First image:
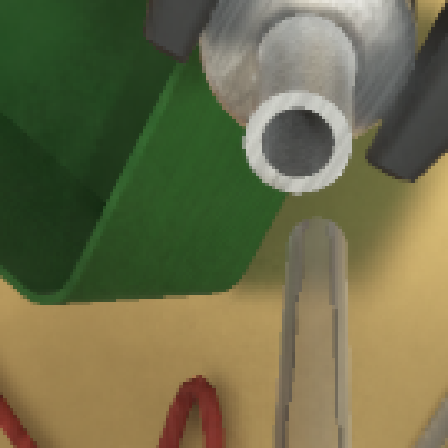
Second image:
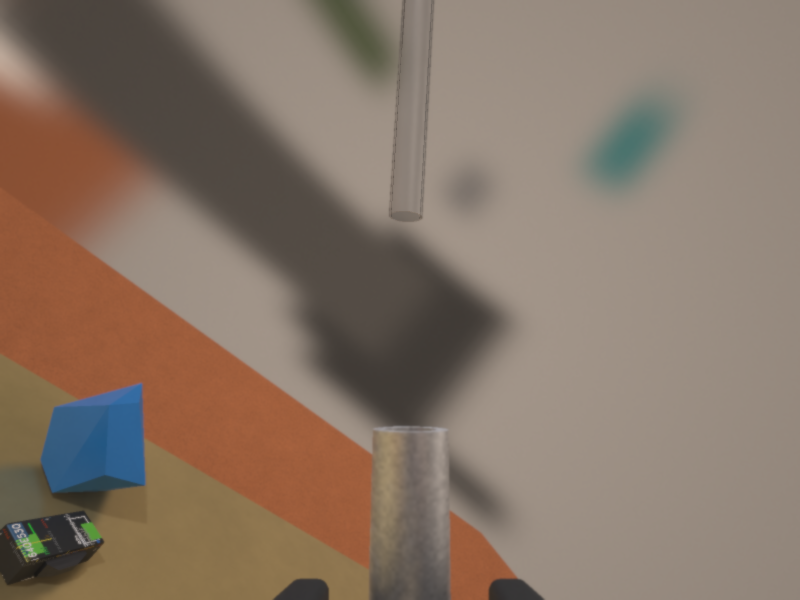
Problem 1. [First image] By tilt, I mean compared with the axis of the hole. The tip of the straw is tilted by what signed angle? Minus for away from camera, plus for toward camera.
-8°
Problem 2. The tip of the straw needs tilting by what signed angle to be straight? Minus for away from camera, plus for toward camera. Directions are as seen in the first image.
+8°
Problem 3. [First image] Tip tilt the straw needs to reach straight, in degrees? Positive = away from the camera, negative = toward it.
-8°
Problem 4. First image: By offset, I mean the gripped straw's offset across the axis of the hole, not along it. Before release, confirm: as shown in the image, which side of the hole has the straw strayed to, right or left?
Right
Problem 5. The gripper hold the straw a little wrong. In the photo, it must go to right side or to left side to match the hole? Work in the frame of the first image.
Left side
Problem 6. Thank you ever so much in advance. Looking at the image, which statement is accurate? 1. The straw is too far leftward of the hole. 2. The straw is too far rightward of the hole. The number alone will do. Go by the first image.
2
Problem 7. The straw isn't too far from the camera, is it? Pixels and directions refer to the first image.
No, it isn't.
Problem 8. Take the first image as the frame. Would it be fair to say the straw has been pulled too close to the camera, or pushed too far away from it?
pulled
